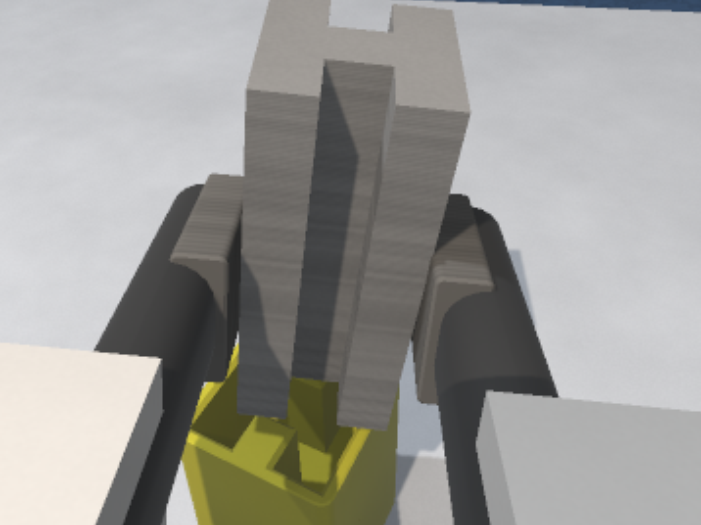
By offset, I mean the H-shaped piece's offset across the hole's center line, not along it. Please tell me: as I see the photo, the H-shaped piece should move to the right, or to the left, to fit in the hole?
To the left

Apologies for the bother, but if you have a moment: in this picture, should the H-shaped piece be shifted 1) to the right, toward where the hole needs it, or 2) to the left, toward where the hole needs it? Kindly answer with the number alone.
2

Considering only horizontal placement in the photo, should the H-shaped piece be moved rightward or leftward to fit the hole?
It should be moved leftward.

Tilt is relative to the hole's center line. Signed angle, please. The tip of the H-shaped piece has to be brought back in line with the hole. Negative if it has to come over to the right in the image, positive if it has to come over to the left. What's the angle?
-7°

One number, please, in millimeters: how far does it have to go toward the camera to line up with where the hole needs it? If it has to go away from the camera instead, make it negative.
+5.8 mm

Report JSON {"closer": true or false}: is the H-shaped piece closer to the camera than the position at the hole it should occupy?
{"closer": false}

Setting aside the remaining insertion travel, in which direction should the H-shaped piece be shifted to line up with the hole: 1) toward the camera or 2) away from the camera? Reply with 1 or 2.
1

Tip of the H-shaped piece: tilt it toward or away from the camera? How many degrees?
Toward, 4°

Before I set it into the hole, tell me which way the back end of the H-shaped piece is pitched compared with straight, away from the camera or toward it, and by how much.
Toward the camera by 4°

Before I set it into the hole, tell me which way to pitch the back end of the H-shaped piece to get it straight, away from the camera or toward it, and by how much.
Away from the camera by 4°

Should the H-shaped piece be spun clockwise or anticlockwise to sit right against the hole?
clockwise

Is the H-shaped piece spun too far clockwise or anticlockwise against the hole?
anticlockwise
